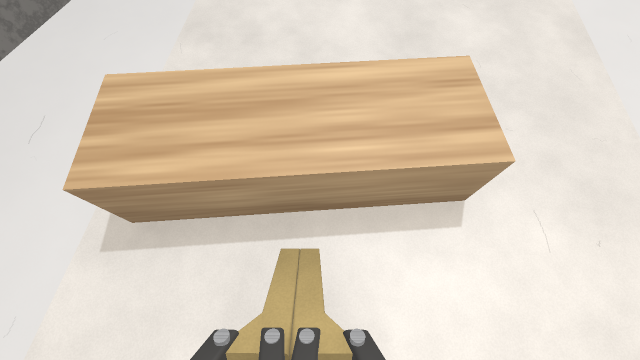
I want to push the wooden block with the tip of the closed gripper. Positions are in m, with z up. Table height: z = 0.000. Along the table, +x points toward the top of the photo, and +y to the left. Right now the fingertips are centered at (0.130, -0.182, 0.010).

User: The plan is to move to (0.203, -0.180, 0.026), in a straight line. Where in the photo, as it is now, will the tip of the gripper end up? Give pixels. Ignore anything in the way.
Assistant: (299, 118)

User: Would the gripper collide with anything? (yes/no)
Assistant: yes
